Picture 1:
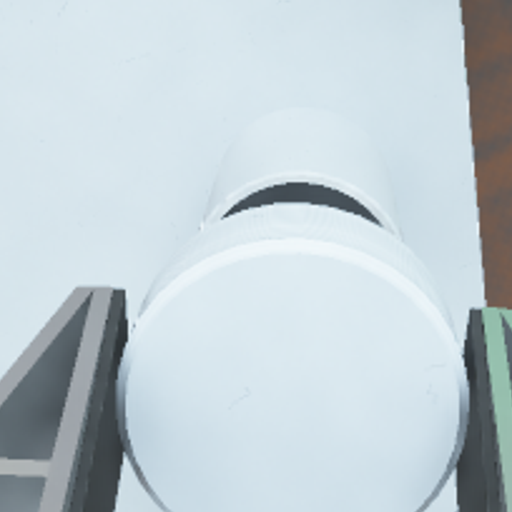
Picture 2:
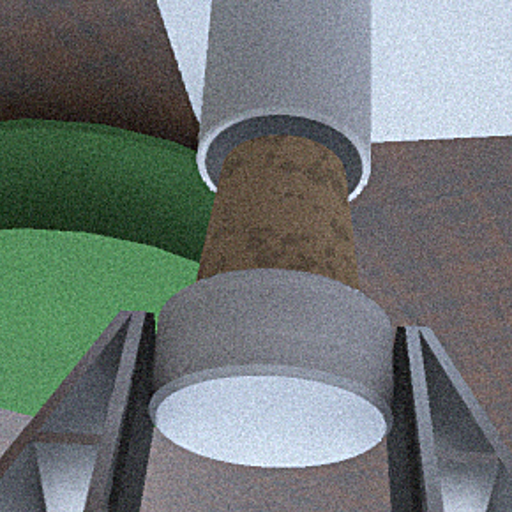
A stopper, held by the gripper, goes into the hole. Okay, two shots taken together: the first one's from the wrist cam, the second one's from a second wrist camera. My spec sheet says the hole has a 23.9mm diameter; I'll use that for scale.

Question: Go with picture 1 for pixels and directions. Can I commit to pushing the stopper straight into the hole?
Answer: Yes. It's lined up and straight, so push it straight in.
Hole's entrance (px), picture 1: (299, 280)
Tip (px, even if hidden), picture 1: (299, 283)
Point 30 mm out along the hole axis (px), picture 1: (295, 367)
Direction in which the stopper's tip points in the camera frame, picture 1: [-0.04, -0.39, 0.92]
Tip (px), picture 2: (283, 175)
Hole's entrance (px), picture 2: (284, 168)
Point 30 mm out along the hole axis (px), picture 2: (275, 343)
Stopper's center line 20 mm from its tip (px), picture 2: (278, 290)
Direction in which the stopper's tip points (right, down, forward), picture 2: [0.02, -0.91, 0.40]
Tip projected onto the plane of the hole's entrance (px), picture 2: (284, 168)
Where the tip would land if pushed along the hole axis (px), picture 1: (299, 280)
